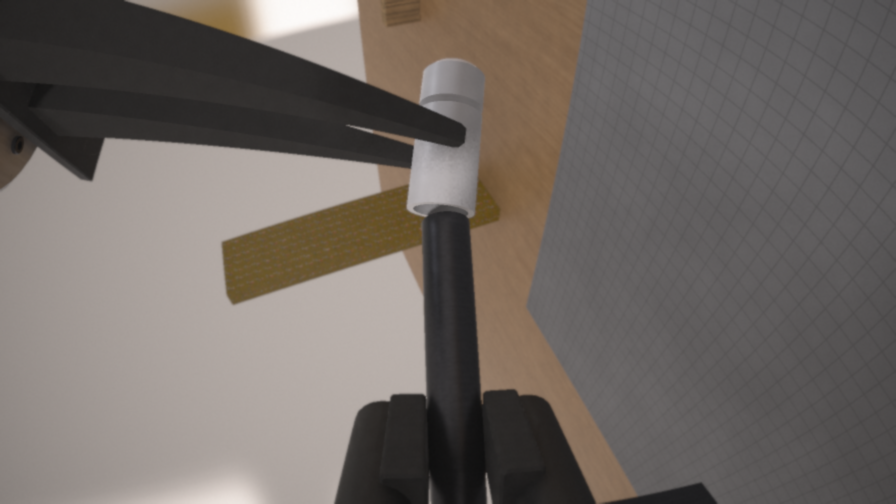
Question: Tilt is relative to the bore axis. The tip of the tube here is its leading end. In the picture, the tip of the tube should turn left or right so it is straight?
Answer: right
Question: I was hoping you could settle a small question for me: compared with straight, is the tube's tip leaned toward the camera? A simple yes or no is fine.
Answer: No
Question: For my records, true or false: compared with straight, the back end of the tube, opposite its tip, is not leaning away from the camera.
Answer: True
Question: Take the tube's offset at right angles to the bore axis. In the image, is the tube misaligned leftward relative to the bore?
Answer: No
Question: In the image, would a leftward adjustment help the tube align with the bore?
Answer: Yes
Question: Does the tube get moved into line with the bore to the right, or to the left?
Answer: left
